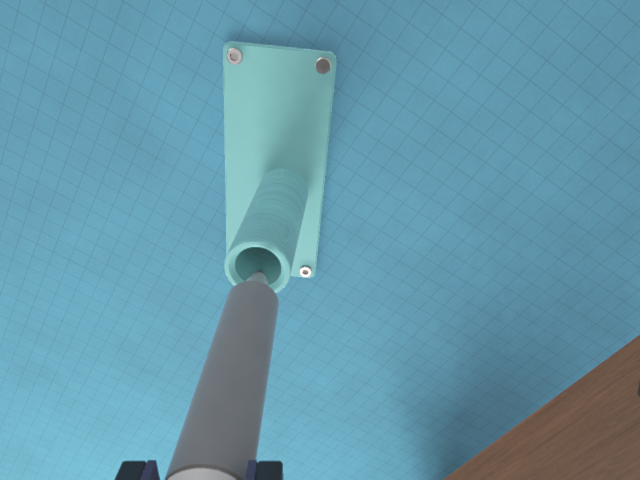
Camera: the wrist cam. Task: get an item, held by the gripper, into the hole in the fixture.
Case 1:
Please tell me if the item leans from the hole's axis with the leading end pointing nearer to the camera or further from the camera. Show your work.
Leading end at [260, 271]
50 mm back along its center line: [238, 361]
If it were straight, that would be at [227, 374]
The difference has a component of 15.3 px nearer to the camera
At about 2.66 px/mm, that's 15.3 / 2.66 = 5.8 mm
Its rear end leans asin(5.8 / 50) = 7° that way, so its leading end points further from the camera
Final answer: Further

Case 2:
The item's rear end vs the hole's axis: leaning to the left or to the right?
Right

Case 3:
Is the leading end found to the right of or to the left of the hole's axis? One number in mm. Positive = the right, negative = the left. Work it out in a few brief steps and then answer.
Leading end at [260, 271], hole at [257, 269]
Gap along the axis ≈ 2.8 mm
Pushed straight in, it lands at [261, 266]
Its miss has a component of 3.6 px to the right
Scale that way ≈ 2.74 px/mm
Offset = 3.6 / 2.74 = 1.3 mm
Final answer: 1.3

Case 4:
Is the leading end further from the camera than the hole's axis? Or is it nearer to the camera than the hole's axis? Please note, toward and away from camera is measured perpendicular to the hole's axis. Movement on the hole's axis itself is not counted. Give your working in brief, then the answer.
Leading end at [260, 271], hole at [257, 269]
Gap along the axis ≈ 2.8 mm
Pushed straight in, it lands at [261, 266]
Its miss has a component of 4.3 px nearer to the camera
Scale that way ≈ 2.23 px/mm
Offset = 4.3 / 2.23 = 1.9 mm
Final answer: Nearer
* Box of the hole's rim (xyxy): [233, 249, 280, 289]
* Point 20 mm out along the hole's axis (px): [245, 303]
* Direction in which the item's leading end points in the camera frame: [0.00, -0.42, 0.91]
